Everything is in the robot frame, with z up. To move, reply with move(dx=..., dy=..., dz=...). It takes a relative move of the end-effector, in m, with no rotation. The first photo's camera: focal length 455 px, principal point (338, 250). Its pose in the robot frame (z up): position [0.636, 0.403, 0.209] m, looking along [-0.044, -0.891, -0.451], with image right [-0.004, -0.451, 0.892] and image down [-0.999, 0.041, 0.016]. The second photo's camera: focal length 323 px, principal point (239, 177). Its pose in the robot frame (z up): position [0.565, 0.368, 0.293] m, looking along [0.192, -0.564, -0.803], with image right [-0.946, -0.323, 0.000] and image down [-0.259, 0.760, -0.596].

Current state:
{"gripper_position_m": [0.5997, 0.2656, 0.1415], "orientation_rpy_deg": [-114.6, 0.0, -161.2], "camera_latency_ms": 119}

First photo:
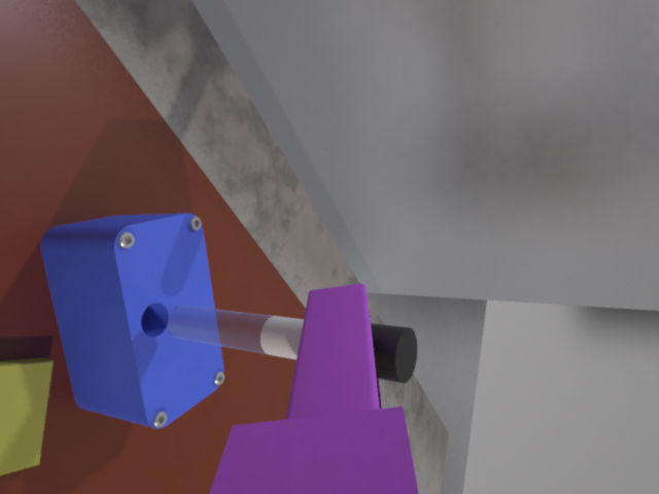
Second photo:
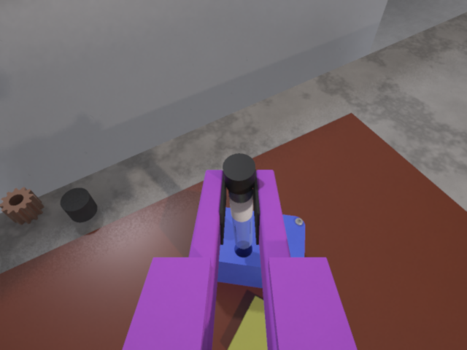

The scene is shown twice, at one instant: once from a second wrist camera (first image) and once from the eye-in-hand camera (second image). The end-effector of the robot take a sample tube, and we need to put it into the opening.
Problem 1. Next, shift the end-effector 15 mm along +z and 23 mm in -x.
move(dx=-0.0230, dy=0.0000, dz=0.0150)

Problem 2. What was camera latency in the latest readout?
119 ms
